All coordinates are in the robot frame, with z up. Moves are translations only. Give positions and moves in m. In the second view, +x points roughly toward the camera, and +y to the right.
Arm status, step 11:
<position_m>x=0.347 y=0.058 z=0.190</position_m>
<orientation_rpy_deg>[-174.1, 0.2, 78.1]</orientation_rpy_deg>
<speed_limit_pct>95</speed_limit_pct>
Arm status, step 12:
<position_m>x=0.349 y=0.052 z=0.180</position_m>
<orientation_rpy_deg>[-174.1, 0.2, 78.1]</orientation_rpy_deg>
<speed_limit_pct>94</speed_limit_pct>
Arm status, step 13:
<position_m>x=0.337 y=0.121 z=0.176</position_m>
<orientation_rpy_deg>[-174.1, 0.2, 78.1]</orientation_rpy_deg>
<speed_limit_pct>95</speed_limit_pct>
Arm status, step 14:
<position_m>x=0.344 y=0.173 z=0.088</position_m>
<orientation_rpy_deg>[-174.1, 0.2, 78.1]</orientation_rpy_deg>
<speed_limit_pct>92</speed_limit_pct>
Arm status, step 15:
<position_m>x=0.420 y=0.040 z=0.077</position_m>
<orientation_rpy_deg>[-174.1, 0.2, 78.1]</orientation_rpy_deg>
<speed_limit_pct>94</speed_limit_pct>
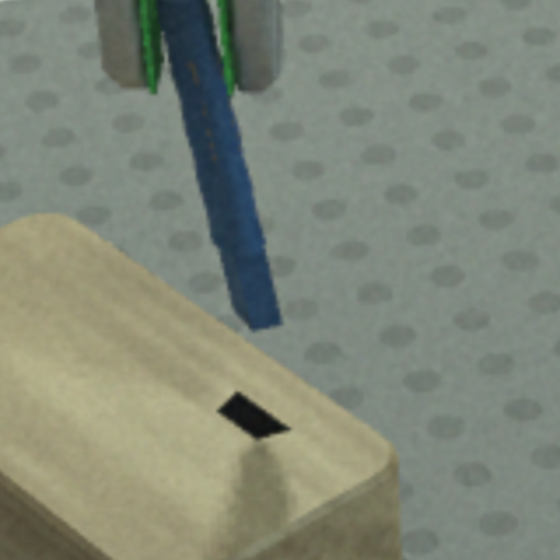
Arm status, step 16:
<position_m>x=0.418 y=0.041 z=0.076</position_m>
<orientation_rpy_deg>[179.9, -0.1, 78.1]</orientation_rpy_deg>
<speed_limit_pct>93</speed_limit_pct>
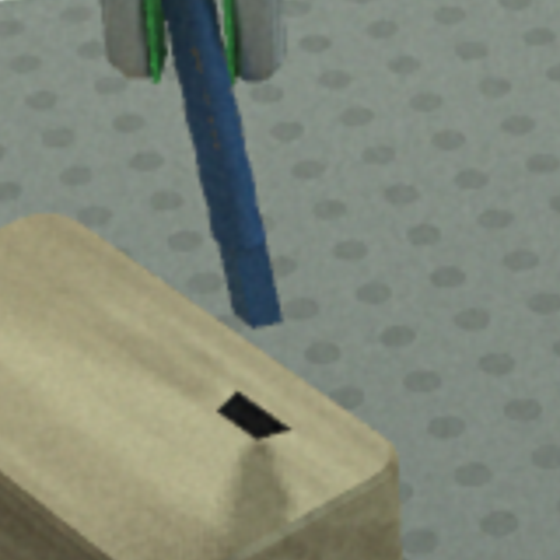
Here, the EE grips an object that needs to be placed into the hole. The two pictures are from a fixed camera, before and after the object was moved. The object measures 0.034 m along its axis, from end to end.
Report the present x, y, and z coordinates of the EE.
x=0.418 y=0.041 z=0.076
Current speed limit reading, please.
93%
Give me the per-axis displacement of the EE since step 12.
x=0.069 y=-0.011 z=-0.104
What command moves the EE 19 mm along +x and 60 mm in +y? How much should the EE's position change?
x=0.019 y=0.060 z=0.000
